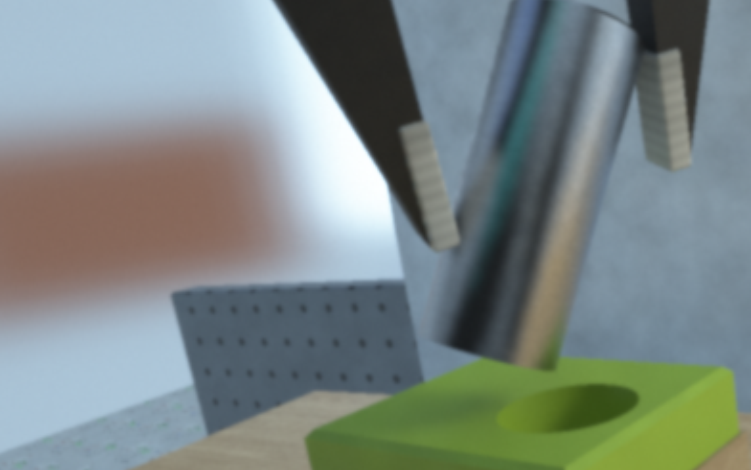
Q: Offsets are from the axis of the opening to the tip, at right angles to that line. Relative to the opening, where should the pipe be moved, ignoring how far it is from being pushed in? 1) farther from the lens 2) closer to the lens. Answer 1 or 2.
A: 2
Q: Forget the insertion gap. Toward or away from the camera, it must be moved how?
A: Toward the camera
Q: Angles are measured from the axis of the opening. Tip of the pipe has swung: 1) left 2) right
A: 1
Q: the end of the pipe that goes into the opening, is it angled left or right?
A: left
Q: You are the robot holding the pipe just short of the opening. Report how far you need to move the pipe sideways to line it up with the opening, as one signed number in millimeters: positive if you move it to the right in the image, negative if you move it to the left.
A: +14.3 mm
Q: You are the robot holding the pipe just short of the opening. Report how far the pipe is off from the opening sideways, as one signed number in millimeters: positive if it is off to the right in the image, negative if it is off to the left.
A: -14.3 mm
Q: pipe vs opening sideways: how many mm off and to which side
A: 14.3 mm, left
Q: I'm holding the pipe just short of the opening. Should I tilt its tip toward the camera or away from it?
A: Away from the camera.
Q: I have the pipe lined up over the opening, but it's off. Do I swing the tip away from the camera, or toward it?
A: Away from the camera.
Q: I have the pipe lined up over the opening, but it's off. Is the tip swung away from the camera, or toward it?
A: Toward the camera.
